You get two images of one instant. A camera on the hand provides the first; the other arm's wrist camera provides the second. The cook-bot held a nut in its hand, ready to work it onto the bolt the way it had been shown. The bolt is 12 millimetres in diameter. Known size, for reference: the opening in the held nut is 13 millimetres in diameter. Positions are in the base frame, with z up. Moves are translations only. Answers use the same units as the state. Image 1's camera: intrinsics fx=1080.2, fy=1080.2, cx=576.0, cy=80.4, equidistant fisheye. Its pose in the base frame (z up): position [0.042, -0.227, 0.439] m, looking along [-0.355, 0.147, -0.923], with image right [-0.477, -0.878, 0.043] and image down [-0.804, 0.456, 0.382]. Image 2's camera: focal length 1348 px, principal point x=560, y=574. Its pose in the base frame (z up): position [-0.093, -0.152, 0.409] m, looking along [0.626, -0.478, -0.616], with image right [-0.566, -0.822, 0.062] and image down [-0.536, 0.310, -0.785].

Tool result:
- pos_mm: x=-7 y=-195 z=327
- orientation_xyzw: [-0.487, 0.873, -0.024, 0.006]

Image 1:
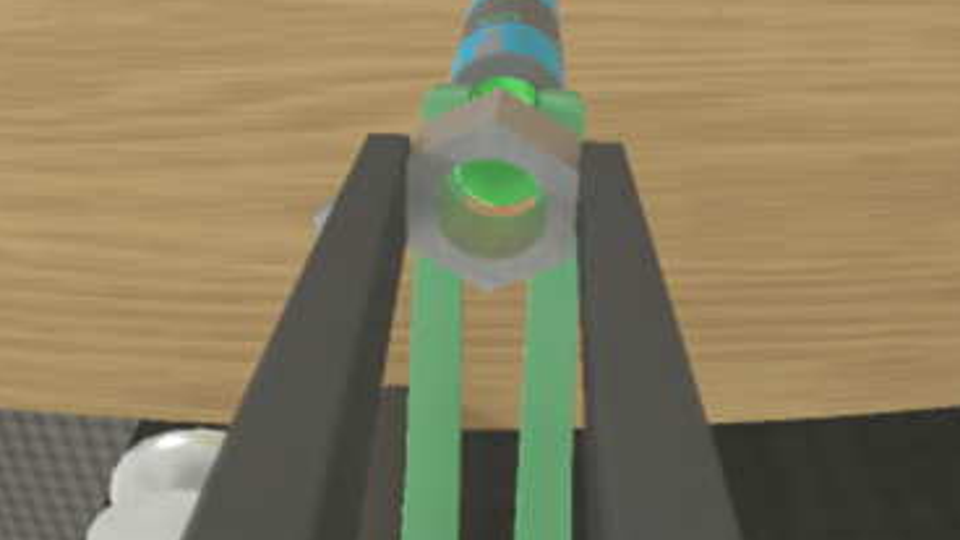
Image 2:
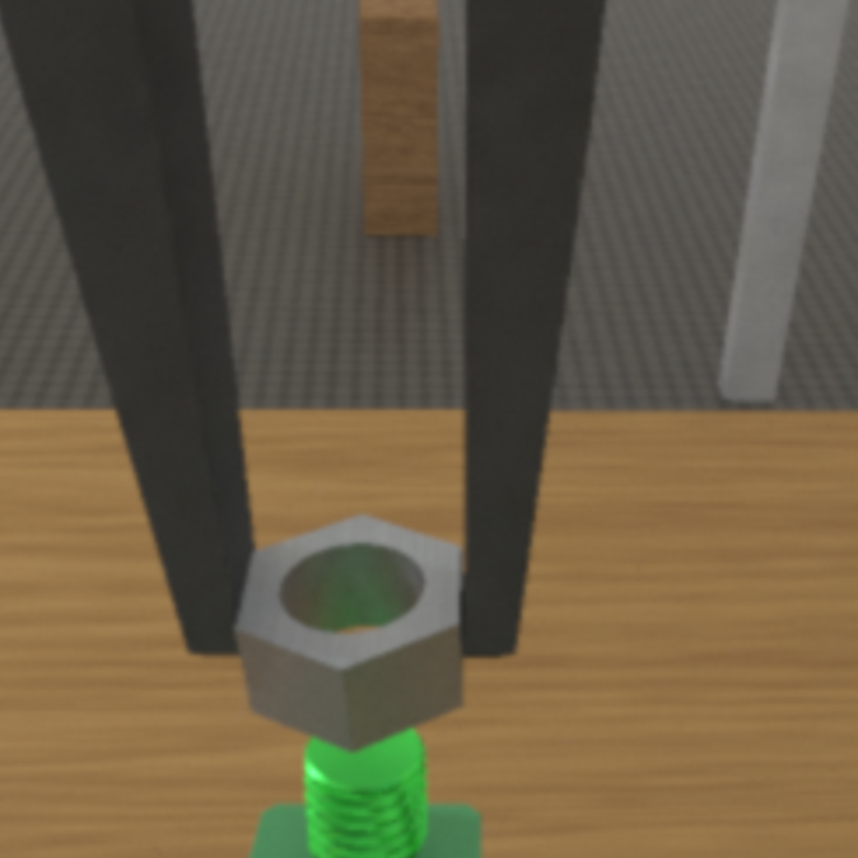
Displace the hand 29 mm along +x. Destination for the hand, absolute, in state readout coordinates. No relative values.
x=22 y=-195 z=327
